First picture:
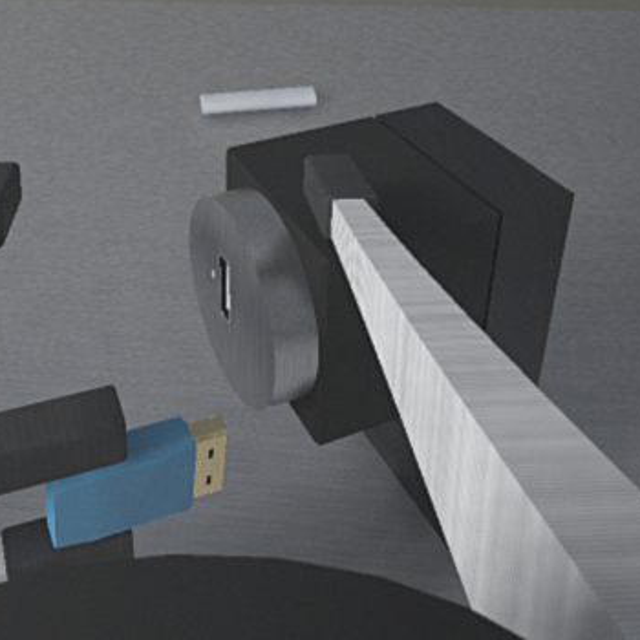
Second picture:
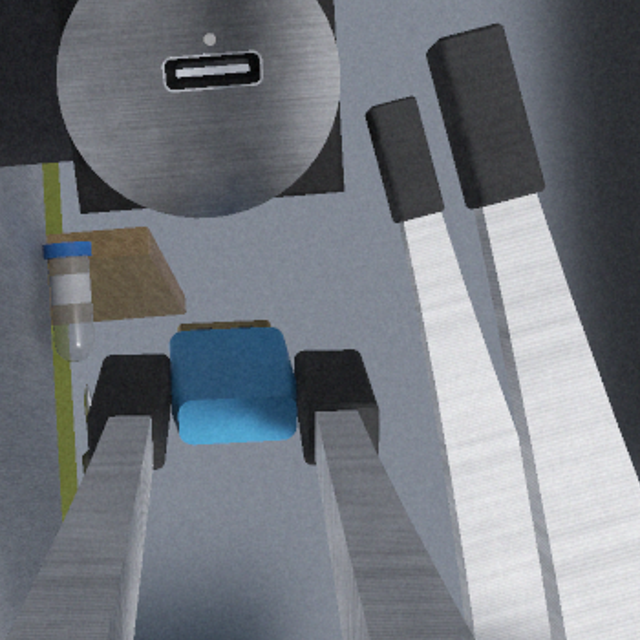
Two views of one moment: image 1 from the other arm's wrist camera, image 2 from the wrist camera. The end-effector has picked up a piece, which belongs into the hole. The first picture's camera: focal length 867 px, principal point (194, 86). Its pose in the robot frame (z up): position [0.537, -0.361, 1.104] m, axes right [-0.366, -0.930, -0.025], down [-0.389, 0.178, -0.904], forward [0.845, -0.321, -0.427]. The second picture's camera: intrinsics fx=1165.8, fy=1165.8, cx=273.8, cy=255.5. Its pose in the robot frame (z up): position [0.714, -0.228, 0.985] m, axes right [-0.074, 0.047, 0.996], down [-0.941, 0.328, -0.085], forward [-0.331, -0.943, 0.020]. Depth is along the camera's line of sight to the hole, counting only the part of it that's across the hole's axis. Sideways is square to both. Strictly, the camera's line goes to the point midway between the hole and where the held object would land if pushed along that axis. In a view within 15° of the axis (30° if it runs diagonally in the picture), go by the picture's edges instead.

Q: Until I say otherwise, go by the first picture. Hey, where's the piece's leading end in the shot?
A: (220, 452)

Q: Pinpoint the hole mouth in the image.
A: (224, 288)

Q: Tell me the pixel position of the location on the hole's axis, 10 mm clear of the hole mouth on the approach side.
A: (182, 299)

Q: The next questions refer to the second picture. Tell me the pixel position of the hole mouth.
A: (212, 71)

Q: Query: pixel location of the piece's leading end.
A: (224, 333)

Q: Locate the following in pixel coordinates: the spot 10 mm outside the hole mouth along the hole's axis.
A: (212, 82)

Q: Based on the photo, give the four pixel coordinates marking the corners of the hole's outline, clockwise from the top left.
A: (163, 59), (259, 52), (261, 82), (166, 90)

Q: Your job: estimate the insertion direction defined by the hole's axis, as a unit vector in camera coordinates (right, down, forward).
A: [-0.05, -0.33, 0.94]

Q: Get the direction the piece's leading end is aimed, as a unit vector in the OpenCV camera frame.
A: [-0.10, -0.33, 0.94]

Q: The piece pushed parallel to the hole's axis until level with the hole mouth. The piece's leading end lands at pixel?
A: (223, 294)

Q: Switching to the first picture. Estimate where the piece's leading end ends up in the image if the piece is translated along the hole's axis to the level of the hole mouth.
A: (310, 421)

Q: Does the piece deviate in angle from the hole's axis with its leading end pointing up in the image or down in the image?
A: Down

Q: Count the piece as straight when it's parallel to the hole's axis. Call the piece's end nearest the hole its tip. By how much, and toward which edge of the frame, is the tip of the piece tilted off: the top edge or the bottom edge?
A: 2° toward the bottom edge

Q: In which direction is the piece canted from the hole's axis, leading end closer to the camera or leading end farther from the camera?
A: Farther

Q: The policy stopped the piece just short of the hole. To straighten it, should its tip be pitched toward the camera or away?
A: Its tip should be pitched toward the camera.

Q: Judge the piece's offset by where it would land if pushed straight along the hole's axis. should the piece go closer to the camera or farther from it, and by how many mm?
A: farther from the camera, 26.8 mm

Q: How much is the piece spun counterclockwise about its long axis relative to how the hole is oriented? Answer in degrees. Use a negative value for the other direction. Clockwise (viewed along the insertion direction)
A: -4
